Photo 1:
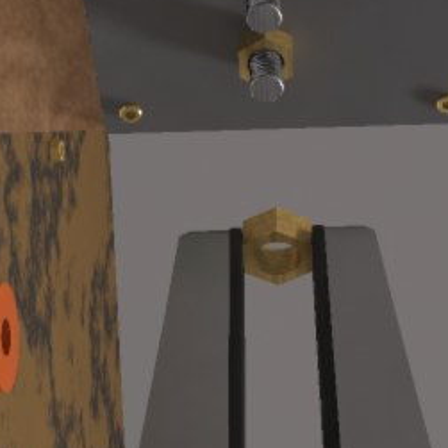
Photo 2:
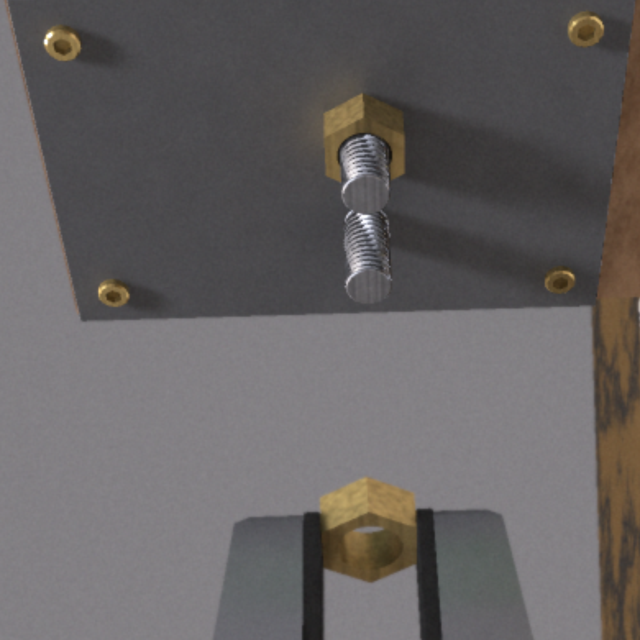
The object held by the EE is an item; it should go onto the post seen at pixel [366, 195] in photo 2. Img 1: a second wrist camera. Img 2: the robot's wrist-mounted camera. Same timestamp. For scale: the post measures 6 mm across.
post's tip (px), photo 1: x=266, y=89
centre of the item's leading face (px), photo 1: x=277, y=232
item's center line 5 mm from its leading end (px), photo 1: x=277, y=258
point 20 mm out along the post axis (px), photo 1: x=268, y=163
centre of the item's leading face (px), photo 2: x=367, y=511
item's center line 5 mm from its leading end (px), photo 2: x=369, y=547
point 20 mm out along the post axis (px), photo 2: x=370, y=311
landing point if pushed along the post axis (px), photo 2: x=358, y=238
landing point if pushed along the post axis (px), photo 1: x=271, y=58
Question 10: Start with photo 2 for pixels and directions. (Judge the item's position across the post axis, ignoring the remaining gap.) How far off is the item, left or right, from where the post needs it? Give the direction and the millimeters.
1.1 mm left
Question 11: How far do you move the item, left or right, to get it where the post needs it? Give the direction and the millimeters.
1.1 mm right
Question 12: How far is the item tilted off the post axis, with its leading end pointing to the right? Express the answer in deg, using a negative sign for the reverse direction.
-1
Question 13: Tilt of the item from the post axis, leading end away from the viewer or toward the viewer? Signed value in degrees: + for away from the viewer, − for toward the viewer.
2
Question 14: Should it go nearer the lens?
Yes
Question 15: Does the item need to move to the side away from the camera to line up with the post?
No
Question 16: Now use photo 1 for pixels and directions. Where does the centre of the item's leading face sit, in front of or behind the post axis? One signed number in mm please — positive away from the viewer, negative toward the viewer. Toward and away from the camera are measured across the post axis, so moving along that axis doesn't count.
-6.4
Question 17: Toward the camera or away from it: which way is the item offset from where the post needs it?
Toward
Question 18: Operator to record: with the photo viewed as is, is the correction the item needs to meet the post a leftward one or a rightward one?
Leftward
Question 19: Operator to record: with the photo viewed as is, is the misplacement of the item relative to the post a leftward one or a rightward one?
Rightward
